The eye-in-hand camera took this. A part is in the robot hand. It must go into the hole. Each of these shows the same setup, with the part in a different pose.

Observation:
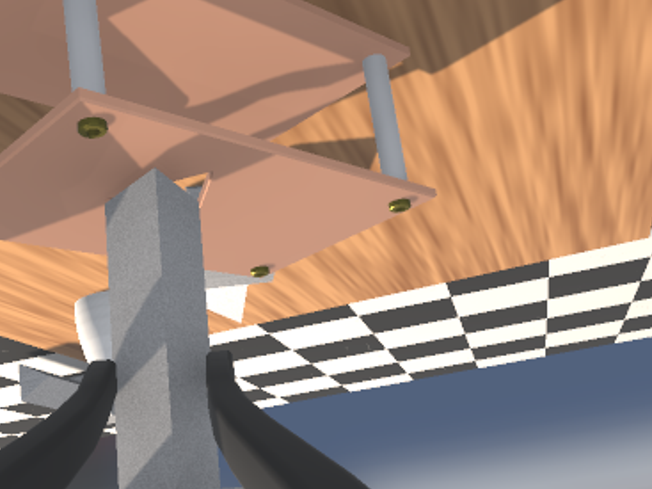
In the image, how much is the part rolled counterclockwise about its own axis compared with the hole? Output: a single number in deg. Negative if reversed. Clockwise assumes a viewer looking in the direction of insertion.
34
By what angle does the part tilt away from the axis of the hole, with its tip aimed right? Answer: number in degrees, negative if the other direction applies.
3
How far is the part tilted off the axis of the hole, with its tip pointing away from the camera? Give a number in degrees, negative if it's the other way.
1
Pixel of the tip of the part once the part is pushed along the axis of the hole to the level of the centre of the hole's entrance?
[151, 179]
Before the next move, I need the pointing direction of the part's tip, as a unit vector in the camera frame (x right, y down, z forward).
[-0.09, -0.97, 0.24]
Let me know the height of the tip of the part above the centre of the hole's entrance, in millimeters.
2

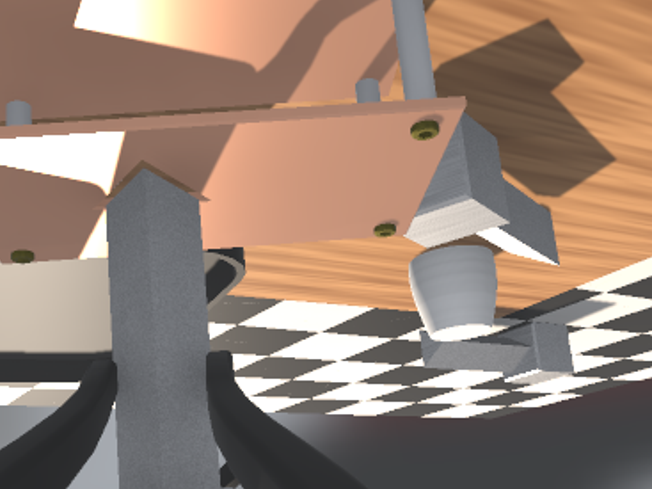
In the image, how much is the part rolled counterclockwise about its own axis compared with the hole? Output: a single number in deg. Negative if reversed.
0
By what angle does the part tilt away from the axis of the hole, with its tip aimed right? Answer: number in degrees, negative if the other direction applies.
0
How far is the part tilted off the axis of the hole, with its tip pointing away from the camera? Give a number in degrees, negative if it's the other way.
0
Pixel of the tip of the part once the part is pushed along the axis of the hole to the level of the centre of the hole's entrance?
[149, 191]
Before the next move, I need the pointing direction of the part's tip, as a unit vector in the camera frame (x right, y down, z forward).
[-0.09, -0.97, 0.24]
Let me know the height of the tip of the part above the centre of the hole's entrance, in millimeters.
0

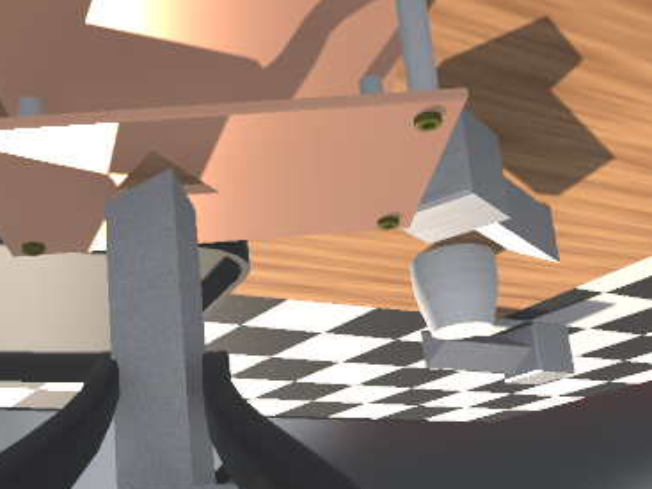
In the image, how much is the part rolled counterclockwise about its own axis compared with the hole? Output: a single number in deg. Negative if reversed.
-19
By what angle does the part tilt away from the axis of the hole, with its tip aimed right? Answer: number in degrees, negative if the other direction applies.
0
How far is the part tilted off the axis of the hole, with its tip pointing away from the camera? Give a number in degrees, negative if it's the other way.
2
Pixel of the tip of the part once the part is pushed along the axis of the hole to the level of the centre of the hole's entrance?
[156, 178]
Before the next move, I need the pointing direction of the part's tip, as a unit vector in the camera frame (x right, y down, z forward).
[-0.09, -0.96, 0.28]
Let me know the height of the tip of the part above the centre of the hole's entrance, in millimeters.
3

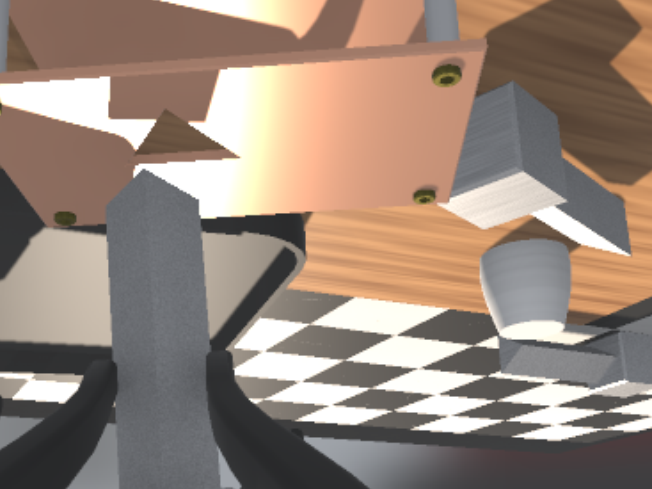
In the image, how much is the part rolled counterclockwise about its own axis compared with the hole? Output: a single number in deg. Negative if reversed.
-6
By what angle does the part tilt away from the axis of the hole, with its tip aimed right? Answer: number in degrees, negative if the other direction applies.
-4
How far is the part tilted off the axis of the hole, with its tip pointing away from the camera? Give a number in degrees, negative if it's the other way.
-2
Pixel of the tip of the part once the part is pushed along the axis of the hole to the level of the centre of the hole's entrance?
[149, 147]
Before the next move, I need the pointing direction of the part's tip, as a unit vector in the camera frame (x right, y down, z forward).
[-0.09, -0.97, 0.24]
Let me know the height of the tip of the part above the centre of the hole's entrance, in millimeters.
9

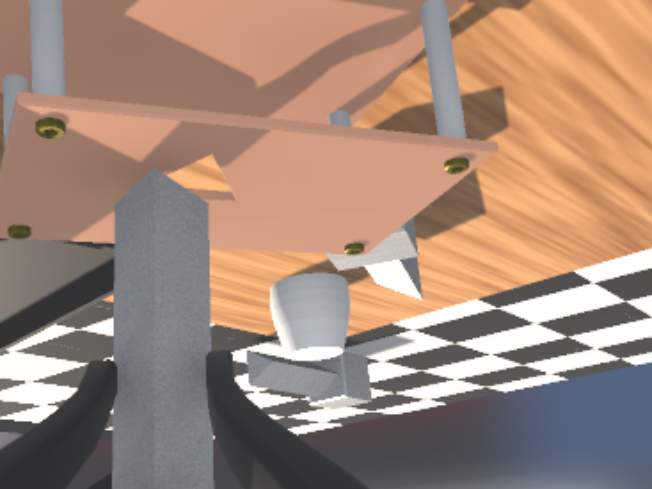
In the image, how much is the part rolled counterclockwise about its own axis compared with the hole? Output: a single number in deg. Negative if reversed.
19
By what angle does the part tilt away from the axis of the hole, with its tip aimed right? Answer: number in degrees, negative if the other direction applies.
3
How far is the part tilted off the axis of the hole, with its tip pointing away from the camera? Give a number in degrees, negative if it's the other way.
1
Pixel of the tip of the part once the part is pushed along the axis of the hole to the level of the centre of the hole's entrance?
[158, 173]
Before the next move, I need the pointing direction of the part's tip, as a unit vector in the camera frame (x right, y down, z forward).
[-0.04, -0.97, 0.26]
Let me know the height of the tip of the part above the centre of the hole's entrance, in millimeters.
4
